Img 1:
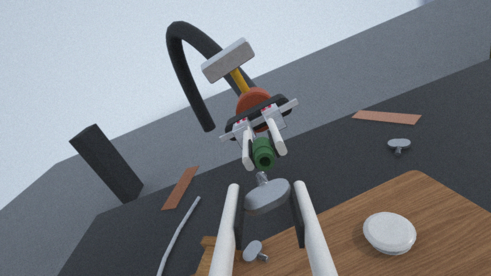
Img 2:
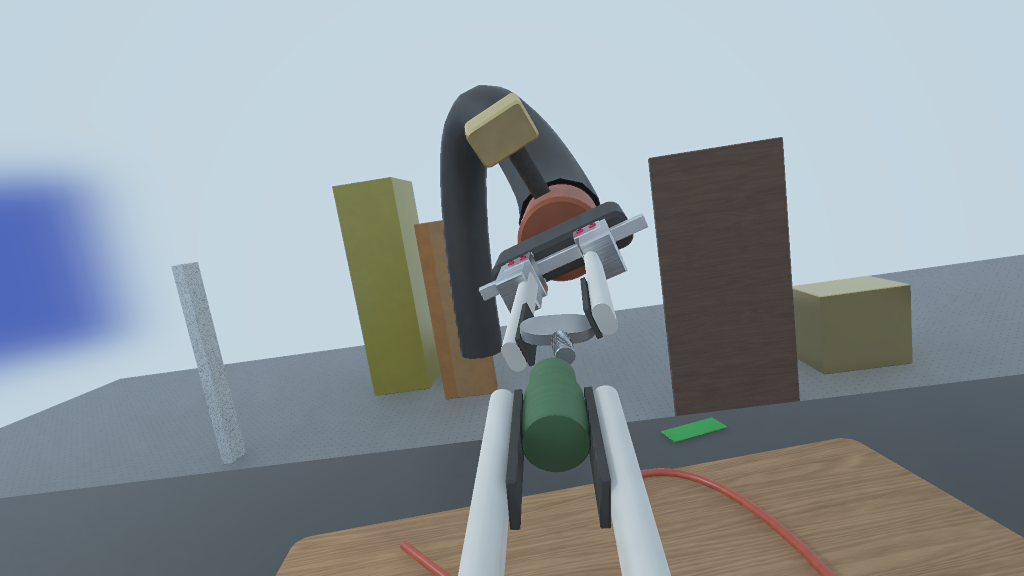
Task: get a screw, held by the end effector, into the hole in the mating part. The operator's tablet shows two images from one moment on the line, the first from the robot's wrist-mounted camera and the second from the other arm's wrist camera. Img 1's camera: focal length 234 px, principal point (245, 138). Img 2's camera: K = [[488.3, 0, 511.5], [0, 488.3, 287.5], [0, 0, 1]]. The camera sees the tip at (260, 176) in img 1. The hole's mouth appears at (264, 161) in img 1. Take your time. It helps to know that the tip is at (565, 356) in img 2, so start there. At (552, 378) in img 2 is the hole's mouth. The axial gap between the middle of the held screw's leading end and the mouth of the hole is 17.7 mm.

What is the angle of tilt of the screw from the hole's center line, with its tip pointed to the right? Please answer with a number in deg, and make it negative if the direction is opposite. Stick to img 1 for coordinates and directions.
-4
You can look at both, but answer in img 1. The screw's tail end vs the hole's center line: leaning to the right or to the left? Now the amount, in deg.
right, 4 degrees
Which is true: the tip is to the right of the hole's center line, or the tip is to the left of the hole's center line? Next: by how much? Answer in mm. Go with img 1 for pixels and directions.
left, 4.5 mm
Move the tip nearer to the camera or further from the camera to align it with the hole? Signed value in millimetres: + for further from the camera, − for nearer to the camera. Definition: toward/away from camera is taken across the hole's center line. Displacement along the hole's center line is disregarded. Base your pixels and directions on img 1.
-2.4
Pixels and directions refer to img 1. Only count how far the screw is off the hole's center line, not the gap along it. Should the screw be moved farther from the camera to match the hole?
No
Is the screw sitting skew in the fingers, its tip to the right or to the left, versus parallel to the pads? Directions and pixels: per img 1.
left
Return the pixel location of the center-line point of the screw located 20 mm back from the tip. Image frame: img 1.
(265, 190)
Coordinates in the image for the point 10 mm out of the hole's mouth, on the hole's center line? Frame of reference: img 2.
(551, 364)
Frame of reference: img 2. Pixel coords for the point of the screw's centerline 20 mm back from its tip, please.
(559, 335)
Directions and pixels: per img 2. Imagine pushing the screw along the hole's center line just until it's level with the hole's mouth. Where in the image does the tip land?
(567, 380)
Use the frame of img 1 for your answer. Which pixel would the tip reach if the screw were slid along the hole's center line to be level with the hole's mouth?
(259, 165)
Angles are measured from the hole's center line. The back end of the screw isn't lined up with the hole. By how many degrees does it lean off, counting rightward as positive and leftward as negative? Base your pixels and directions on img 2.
-4°
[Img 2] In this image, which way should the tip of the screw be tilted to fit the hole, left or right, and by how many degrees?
Left, 4 degrees
